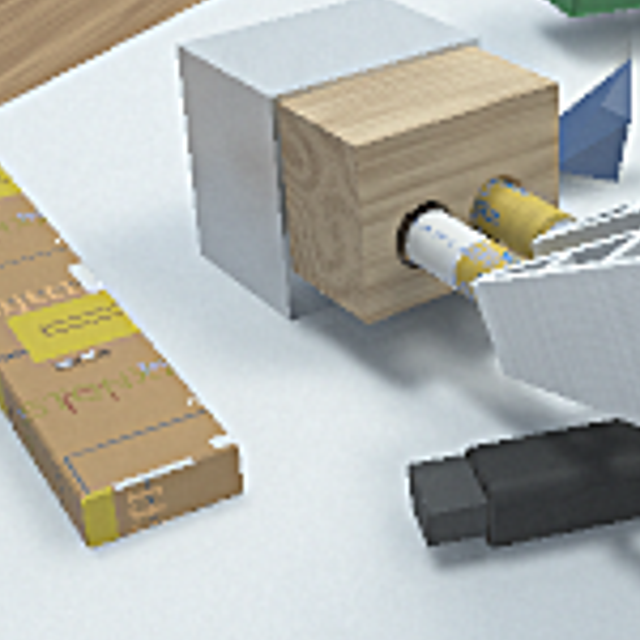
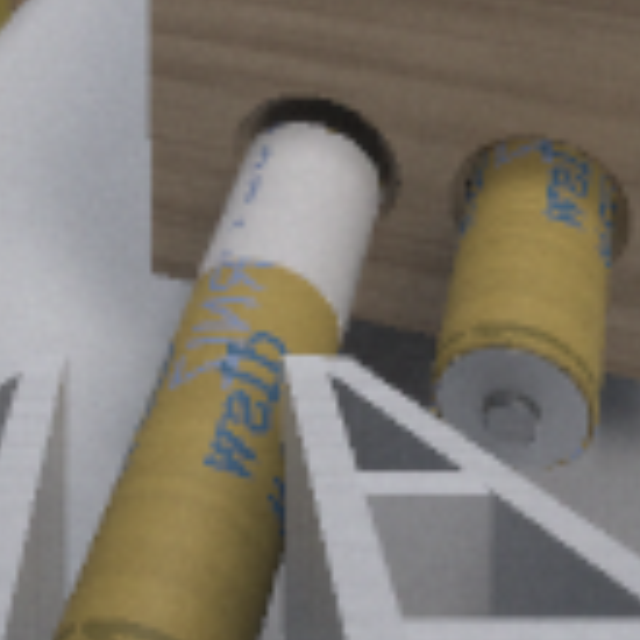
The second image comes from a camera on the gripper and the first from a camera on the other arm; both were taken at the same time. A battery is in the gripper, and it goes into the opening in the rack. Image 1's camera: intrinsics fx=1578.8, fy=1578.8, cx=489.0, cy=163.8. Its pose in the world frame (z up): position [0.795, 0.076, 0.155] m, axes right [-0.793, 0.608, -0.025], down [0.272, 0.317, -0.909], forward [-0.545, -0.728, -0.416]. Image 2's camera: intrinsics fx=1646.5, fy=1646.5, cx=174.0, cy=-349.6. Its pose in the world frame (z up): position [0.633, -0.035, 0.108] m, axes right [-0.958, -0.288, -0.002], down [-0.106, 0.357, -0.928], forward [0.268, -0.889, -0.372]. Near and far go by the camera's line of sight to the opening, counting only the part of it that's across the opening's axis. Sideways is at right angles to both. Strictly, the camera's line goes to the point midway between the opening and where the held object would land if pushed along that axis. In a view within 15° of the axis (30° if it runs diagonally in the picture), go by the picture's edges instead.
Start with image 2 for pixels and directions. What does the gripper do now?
It's lined up and straight, so push it straight in.
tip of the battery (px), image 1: (428, 237)
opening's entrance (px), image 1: (424, 235)
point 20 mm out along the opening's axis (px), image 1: (491, 275)
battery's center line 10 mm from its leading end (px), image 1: (461, 257)
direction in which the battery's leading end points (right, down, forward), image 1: [-0.61, -0.32, 0.73]
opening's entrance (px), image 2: (314, 167)
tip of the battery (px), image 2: (313, 178)
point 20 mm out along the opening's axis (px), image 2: (249, 362)
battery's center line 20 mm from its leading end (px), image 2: (245, 377)
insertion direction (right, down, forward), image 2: [0.29, -0.36, 0.89]
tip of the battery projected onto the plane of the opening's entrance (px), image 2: (316, 168)
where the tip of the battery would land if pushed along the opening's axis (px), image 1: (424, 235)
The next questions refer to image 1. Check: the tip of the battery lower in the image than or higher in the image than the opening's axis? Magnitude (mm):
0.1 mm higher
